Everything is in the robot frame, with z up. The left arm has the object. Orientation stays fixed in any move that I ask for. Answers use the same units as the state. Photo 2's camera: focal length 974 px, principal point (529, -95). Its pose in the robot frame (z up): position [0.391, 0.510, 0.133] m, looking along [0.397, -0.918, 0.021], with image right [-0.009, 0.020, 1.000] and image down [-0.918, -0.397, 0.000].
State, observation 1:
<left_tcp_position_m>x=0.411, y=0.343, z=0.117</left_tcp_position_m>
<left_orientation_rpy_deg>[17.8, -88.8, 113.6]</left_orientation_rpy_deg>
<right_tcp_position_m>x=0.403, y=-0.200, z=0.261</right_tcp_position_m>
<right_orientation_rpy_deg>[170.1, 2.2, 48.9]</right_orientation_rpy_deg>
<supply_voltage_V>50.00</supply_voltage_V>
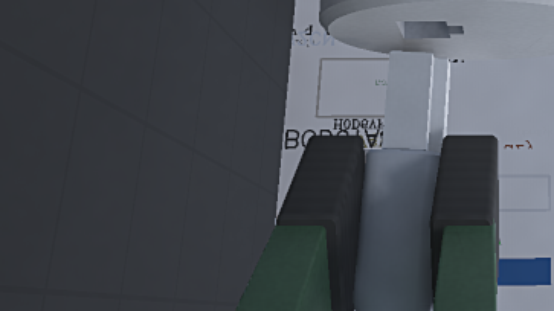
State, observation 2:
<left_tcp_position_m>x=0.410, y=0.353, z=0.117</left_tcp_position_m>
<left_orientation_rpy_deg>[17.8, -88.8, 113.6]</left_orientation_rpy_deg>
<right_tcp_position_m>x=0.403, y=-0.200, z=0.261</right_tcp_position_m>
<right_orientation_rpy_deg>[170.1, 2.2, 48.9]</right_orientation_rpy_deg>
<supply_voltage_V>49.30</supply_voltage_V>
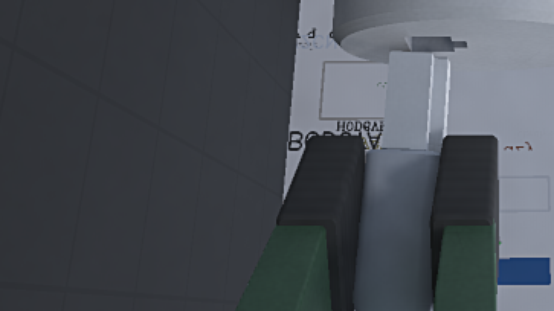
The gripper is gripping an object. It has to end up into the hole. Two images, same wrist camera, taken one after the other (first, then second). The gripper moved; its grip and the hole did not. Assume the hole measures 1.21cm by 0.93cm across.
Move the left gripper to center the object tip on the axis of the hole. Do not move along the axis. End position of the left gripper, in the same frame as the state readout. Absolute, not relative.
x=0.410, y=0.356, z=0.120
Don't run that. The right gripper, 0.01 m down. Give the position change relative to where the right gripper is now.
x=0.000, y=0.000, z=-0.010
